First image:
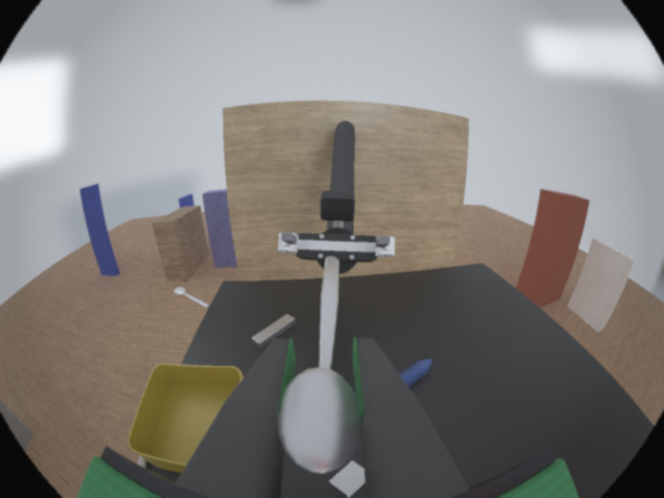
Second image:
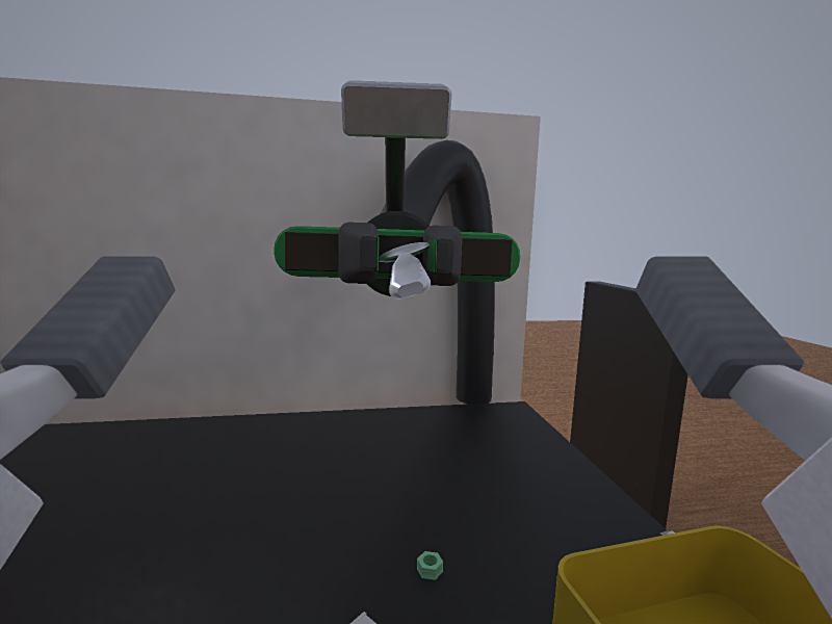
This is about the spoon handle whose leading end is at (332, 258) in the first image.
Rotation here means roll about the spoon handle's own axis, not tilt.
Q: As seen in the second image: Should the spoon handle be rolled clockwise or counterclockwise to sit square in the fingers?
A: clockwise
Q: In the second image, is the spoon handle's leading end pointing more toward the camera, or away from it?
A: toward
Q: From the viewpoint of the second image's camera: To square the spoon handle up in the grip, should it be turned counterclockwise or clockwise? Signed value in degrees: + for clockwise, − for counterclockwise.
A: 18.2
